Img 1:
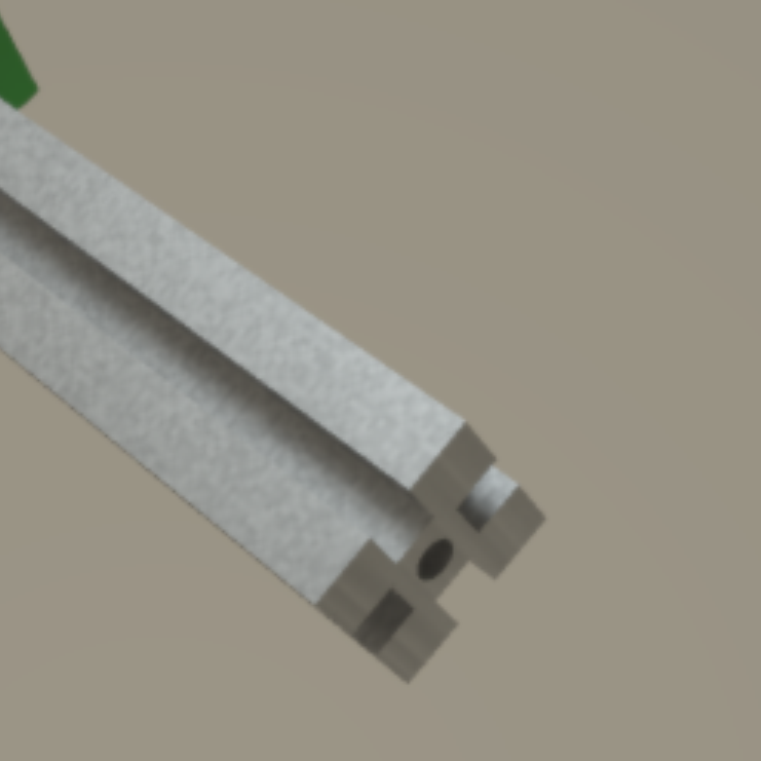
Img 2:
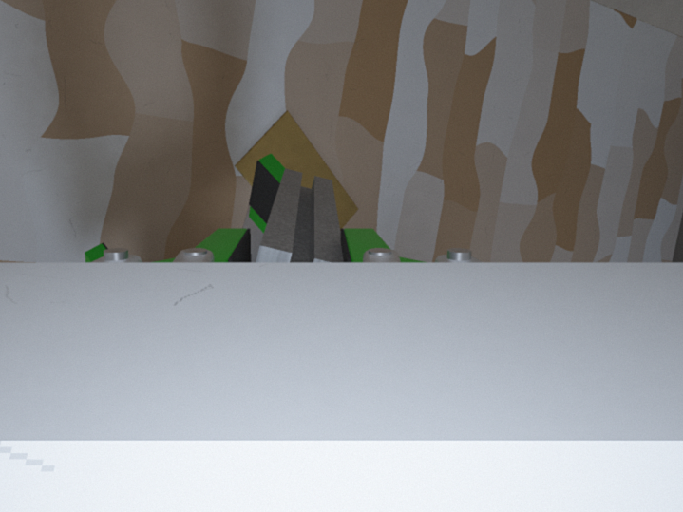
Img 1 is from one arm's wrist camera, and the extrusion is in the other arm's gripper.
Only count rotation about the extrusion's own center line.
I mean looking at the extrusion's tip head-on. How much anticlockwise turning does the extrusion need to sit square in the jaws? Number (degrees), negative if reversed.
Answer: -14
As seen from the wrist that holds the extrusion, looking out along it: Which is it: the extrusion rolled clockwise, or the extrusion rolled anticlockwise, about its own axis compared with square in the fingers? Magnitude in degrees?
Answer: 14 deg clockwise
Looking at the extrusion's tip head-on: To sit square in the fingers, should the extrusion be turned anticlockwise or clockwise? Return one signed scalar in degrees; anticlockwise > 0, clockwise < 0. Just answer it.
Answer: -14
